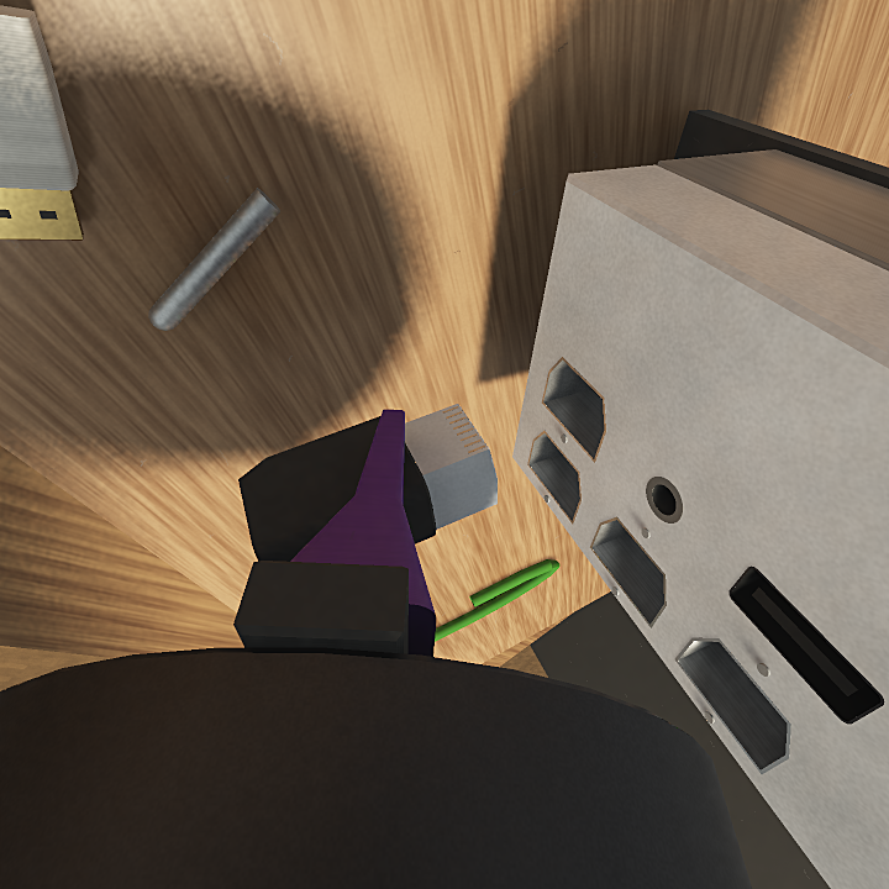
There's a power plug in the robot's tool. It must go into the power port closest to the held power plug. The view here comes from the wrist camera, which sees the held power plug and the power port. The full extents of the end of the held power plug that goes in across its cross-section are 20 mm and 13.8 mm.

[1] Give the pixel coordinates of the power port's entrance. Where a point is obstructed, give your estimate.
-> [574, 405]

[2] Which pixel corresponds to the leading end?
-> [475, 448]

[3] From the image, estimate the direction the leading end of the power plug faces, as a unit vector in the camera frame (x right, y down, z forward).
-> [0.91, -0.35, 0.21]

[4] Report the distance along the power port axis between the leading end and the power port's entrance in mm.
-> 23.6 mm

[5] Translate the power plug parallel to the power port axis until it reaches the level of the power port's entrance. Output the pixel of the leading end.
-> [571, 420]

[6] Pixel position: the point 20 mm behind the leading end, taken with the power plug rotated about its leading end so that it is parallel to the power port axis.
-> [382, 474]

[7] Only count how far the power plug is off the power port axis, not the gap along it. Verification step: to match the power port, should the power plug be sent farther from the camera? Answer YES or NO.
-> NO

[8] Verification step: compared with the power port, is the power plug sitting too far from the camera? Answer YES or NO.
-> YES

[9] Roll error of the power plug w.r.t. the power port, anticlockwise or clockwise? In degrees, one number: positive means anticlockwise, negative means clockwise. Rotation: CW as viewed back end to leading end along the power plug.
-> -1

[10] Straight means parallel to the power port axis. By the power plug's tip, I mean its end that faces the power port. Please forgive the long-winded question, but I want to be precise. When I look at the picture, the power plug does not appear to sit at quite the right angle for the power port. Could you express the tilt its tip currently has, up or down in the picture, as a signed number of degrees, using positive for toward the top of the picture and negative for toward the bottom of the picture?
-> +6°

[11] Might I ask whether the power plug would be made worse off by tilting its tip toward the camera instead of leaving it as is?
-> Yes
